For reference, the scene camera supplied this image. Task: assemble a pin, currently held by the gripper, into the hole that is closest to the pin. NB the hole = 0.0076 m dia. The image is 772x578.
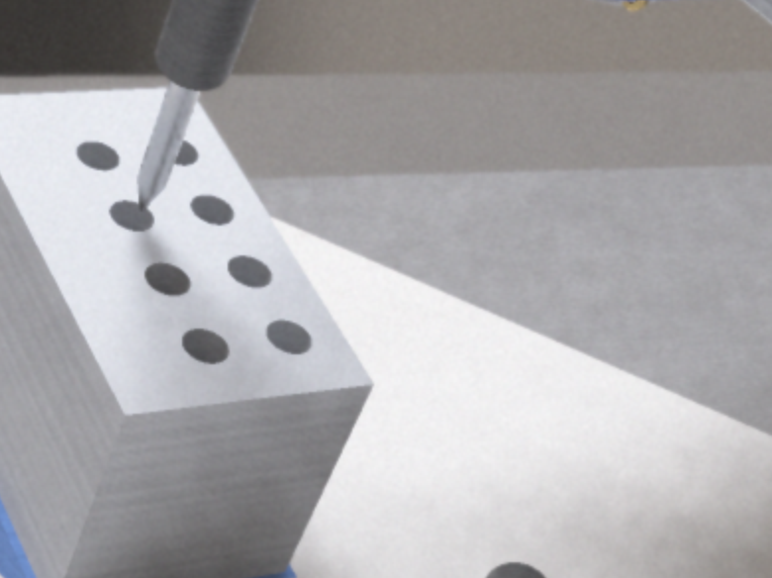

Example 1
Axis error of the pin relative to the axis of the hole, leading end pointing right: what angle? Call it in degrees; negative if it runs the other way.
0.1

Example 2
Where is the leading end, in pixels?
[141, 209]

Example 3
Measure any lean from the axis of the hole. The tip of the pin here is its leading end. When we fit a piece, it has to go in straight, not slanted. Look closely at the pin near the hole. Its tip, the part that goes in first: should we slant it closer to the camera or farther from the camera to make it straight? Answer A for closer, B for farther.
A

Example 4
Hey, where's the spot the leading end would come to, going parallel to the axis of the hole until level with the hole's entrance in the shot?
[138, 218]

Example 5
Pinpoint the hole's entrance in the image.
[131, 215]

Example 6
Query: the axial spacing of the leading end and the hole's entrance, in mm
1.9

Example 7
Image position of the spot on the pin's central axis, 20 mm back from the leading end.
[169, 129]

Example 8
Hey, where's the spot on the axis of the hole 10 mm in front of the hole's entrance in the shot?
[148, 168]

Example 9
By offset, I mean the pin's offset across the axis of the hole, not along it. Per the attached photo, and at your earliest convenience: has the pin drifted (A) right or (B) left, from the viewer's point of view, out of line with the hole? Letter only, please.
A

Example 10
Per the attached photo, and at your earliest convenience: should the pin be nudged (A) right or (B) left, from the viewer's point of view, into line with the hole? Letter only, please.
B

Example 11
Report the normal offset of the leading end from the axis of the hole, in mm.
1.2
